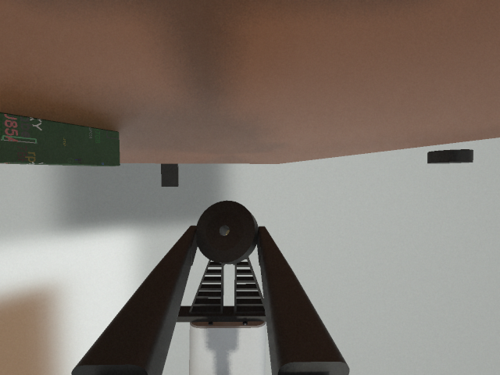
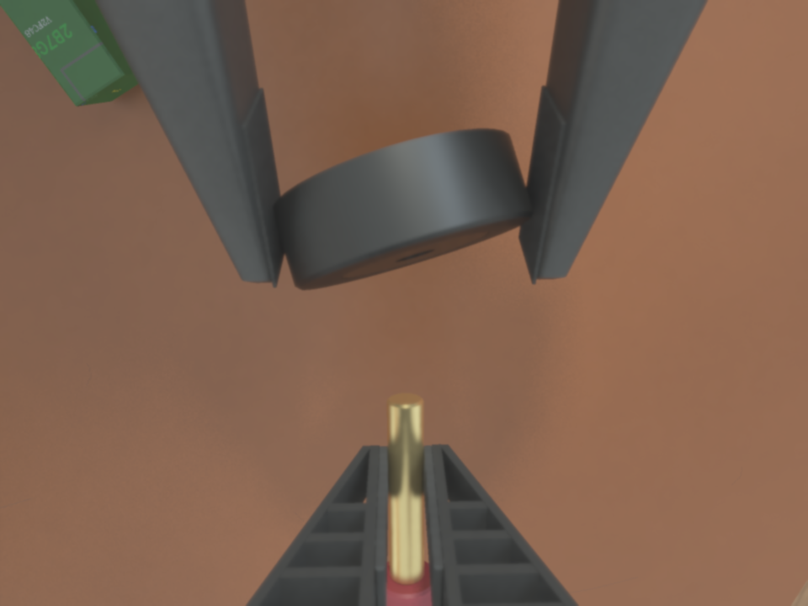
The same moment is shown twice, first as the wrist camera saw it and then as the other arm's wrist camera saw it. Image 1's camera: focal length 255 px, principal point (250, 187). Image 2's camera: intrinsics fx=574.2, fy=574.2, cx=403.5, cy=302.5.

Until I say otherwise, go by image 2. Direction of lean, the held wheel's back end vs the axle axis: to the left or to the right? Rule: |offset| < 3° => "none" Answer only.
left
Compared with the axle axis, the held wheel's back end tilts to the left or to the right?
left
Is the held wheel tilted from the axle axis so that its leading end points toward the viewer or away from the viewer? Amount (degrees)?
12° toward
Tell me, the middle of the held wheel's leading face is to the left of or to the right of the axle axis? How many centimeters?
0.23 cm right
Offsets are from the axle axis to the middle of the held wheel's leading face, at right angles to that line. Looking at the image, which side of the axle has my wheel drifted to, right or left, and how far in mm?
Right, 2.3 mm
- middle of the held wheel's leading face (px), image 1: (230, 234)
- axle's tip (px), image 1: (229, 232)
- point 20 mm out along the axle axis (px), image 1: (228, 232)
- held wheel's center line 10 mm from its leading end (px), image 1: (226, 231)
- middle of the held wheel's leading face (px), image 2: (415, 255)
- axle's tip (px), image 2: (405, 398)
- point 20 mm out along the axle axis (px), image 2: (404, 308)
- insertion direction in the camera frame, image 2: [0.01, 0.98, 0.20]
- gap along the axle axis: 3.12 cm
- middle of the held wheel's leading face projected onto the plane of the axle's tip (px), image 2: (415, 399)
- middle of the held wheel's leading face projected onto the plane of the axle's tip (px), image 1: (231, 232)
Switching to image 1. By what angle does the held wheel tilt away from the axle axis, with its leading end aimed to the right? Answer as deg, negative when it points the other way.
+16
